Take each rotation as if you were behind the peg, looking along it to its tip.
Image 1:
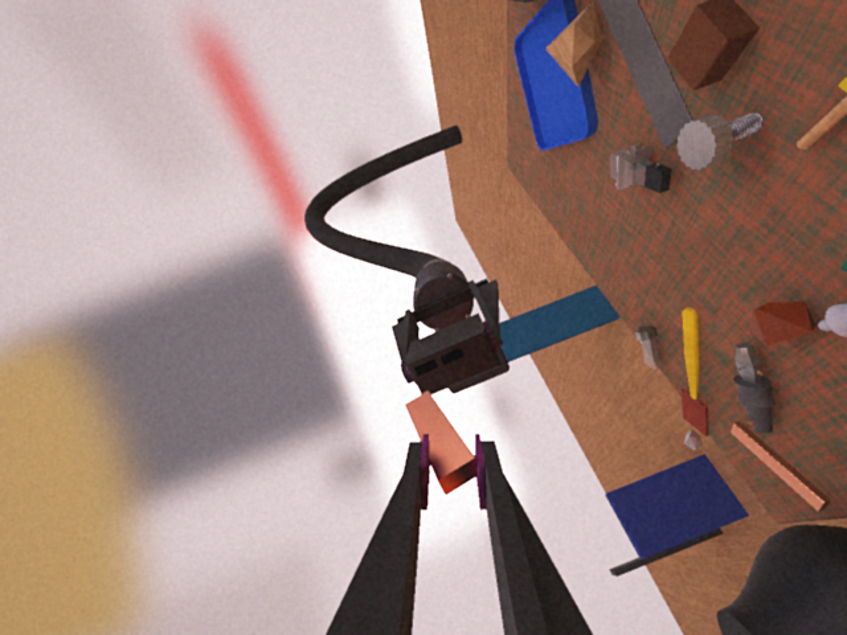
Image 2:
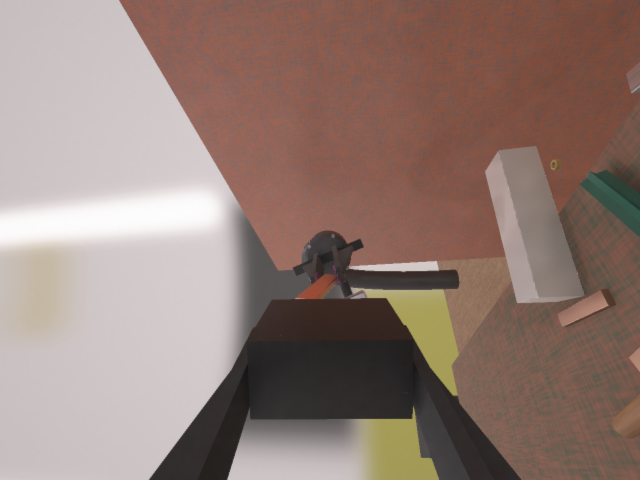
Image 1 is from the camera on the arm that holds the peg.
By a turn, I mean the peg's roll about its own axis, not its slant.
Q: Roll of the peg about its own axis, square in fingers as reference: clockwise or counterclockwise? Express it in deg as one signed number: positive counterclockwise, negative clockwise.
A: +25.2
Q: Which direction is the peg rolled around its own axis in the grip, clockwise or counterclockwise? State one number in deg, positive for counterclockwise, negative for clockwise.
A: +25.2
